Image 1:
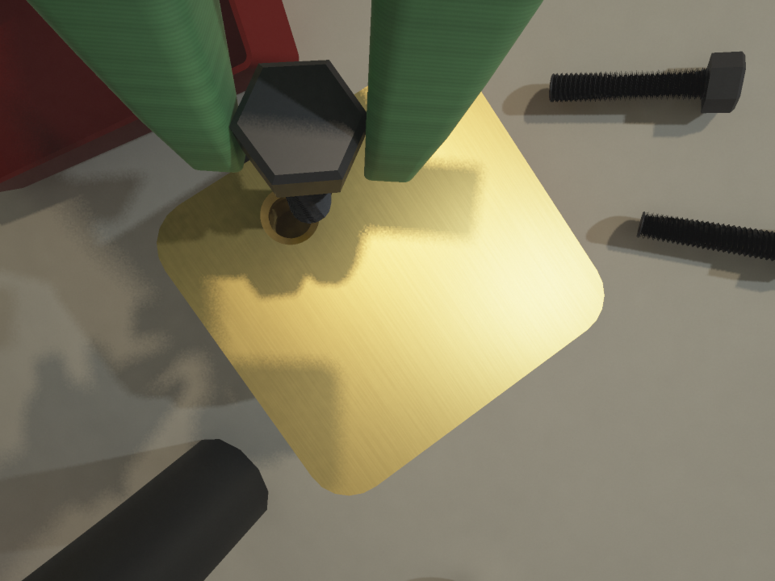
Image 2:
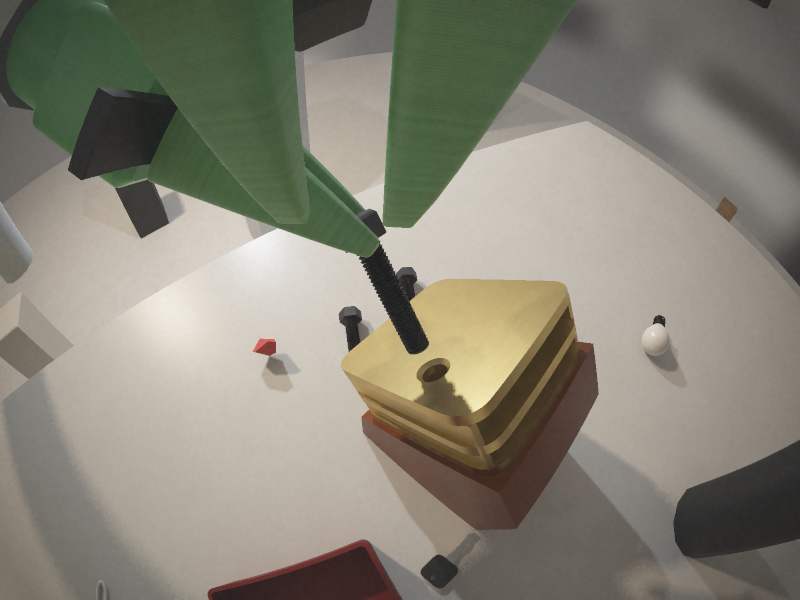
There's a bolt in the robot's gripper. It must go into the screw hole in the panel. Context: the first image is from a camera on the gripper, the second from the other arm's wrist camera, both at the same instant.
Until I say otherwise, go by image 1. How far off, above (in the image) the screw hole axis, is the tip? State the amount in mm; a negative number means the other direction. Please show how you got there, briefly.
Tip at [309, 203], screw hole at [290, 215]
Gap along the axis ≈ 9.5 mm
Pushed straight in, it lands at [310, 209]
Its miss has a component of 6.2 px up in the image
Scale that way ≈ 3.94 px/mm
Offset = 6.2 / 3.94 = 1.6 mm
Answer: +1.6
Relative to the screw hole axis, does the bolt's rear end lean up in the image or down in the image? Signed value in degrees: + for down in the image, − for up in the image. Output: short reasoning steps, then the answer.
Tip at [309, 203]
50 mm back along its center line: [302, 137]
If it were straight, that would be at [302, 137]
The difference has a component of 0.0 px up in the image
At about 7.09 px/mm, that's 0.0 / 7.09 = 0.0 mm
Its rear end leans asin(0.0 / 50) = 0° that way
Answer: 0
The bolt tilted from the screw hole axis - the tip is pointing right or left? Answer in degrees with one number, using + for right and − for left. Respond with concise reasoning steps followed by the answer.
Tip at [309, 203]
50 mm back along its center line: [302, 137]
If it were straight, that would be at [302, 137]
The difference has a component of 0.0 px left
At about 7.22 px/mm, that's 0.0 / 7.22 = 0.0 mm
Its rear end leans asin(0.0 / 50) = 0° that way
Answer: 0
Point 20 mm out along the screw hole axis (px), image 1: [284, 200]
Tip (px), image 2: [418, 347]
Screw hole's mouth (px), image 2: [433, 369]
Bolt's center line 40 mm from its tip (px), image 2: [374, 260]
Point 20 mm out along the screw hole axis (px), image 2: [413, 330]
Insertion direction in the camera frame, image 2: [0.41, 0.83, 0.38]
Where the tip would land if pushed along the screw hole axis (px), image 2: [427, 364]
